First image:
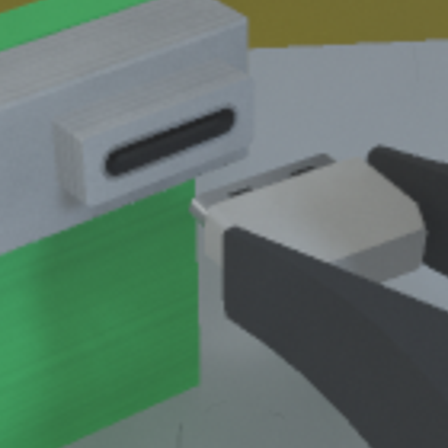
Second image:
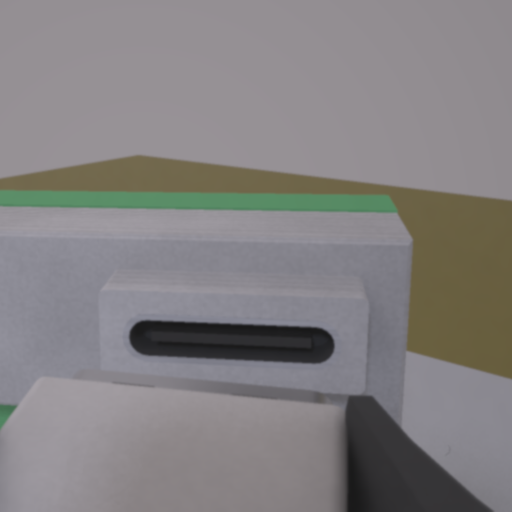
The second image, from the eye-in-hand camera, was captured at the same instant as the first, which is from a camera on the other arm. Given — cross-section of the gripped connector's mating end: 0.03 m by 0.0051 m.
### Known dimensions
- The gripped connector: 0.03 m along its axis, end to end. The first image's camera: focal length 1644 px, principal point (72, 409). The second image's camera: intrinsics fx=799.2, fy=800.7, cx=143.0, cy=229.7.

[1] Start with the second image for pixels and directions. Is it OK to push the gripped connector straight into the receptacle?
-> Not yet. Tilt the gripped connector's rear end 3.0° right and 5.4° closer to the camera, pivoting on its leading end. Shift the gripped connector 2.5 mm right and 4.7 mm farther from the camera. Then guide it straight in.
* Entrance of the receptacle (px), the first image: (171, 141)
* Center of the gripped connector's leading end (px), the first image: (260, 184)
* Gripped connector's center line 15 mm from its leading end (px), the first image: (308, 227)
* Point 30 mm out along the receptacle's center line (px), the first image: (266, 205)
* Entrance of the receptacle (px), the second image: (229, 341)
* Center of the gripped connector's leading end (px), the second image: (197, 398)
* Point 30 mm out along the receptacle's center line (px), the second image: (210, 439)
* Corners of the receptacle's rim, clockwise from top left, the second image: (130, 319), (333, 327), (331, 364), (131, 354)
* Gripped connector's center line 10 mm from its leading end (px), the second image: (179, 448)
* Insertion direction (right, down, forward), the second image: [0.17, -0.24, 0.96]
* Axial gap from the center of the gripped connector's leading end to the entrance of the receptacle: 30.2 mm
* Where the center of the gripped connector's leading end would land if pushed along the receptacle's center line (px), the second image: (219, 308)
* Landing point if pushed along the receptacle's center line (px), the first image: (164, 120)
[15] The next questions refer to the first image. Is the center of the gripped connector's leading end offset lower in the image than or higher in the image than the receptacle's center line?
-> Higher
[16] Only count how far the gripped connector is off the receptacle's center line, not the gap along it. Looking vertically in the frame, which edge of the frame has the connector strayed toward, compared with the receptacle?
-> The top edge
